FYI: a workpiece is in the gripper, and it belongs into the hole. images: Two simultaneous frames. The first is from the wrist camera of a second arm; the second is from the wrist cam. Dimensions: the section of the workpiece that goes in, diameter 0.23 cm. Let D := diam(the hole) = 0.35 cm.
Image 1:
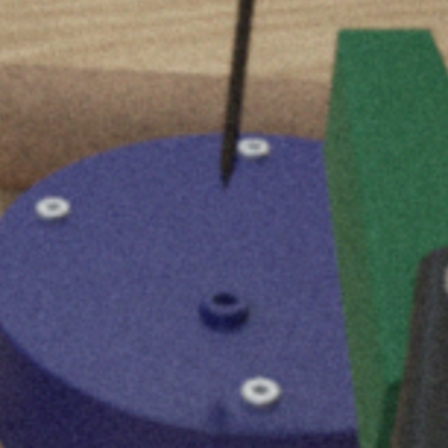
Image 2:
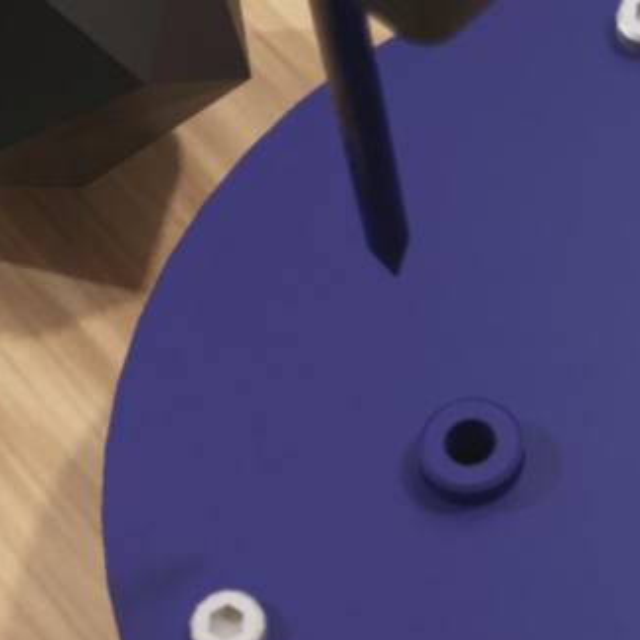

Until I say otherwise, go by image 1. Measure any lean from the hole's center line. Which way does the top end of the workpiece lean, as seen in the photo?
Right

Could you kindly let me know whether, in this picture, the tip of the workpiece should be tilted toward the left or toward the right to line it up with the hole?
The tip should be tilted toward the right.

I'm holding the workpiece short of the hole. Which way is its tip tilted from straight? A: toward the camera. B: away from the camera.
B

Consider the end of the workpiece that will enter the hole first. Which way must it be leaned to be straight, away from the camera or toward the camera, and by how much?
Toward the camera, 1.7°

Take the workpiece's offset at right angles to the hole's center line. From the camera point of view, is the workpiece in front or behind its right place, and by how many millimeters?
In front, 2.8 mm

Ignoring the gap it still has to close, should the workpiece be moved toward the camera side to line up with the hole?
No
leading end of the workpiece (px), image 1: x=224, y=188
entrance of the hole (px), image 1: x=224, y=299
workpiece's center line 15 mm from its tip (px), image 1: x=235, y=92
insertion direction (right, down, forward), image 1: [-0.01, 0.86, 0.51]
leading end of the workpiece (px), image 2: x=395, y=273
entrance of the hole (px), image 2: x=470, y=442
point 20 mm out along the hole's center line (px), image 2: x=448, y=266
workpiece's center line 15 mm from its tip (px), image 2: x=357, y=97
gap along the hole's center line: 19.9 mm
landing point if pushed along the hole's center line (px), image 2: x=426, y=446
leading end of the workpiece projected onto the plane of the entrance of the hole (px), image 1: x=218, y=310
